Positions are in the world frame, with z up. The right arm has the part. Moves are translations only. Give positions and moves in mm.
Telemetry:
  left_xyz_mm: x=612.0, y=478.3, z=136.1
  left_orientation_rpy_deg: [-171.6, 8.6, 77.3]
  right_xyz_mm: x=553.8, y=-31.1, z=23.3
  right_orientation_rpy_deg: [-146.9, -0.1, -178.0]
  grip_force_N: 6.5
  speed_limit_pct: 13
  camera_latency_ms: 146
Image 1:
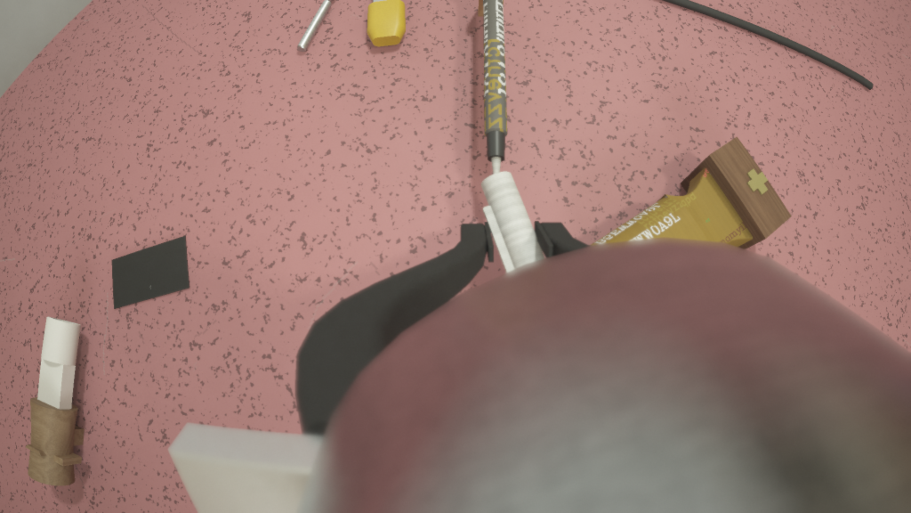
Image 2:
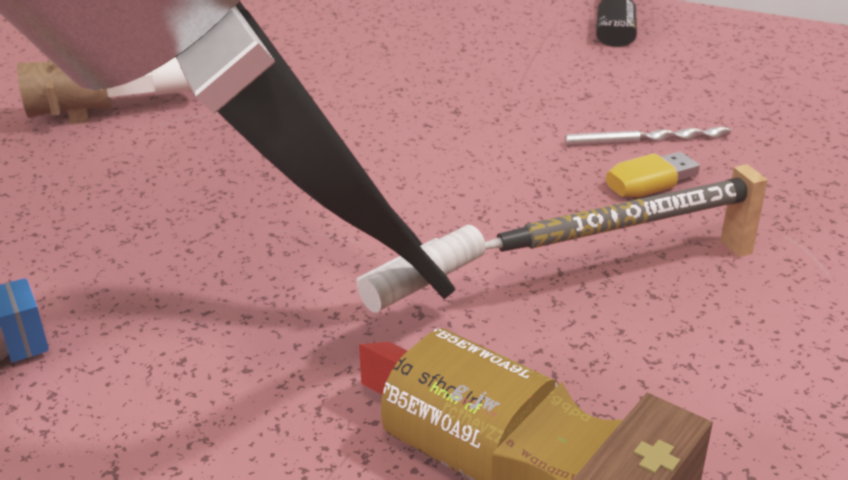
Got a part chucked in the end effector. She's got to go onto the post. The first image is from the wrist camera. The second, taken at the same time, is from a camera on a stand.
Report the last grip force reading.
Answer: 6.5 N

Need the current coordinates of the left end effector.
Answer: x=612.0, y=478.3, z=136.1
